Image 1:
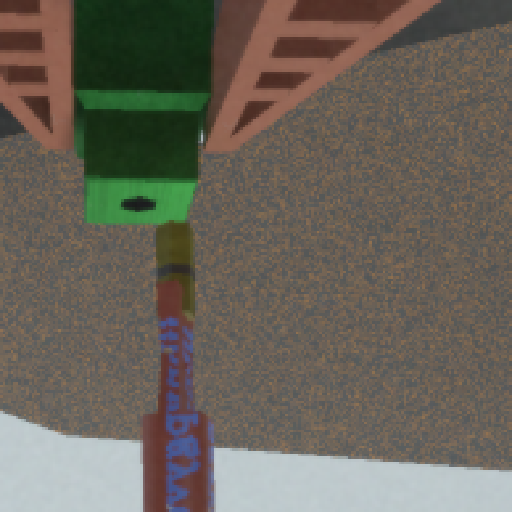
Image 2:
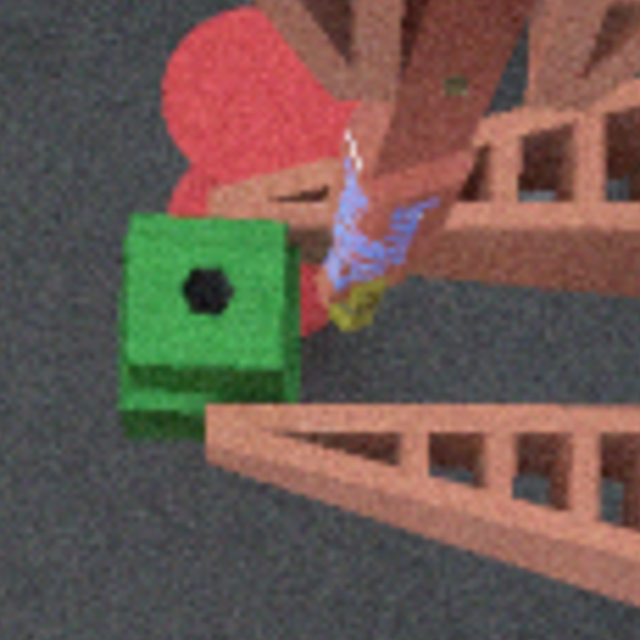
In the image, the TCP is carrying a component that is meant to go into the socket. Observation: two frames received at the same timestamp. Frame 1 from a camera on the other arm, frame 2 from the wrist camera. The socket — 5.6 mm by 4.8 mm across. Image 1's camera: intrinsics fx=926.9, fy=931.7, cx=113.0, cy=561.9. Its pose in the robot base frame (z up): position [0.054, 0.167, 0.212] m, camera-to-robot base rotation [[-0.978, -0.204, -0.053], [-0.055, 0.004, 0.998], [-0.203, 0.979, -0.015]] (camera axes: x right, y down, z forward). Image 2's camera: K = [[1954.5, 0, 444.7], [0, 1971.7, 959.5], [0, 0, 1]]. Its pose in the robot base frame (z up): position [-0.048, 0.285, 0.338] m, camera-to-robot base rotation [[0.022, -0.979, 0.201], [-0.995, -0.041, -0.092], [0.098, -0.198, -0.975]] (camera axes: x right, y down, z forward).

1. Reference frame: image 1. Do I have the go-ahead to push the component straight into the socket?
Not yet. Swing the component's tail end 4° farther from the camera, pivoting on its tip. Turn it 21° clockwise, as seen from its tail end. Shift the component 4.7 mm left and 13.3 mm farther from the camera. Then guide it straight in.
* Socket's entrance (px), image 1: [138, 204]
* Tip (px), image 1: [175, 228]
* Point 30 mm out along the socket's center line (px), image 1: [137, 425]
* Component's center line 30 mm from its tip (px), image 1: [178, 473]
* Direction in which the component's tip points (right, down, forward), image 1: [-0.01, -1.00, 0.08]
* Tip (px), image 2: [350, 308]
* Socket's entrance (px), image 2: [207, 290]
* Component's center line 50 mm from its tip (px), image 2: [434, 79]
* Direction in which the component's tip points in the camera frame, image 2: [-0.16, -0.01, 0.99]
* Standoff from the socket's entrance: 8.1 mm
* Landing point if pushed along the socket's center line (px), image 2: [346, 335]
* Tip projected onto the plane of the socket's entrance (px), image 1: [175, 161]
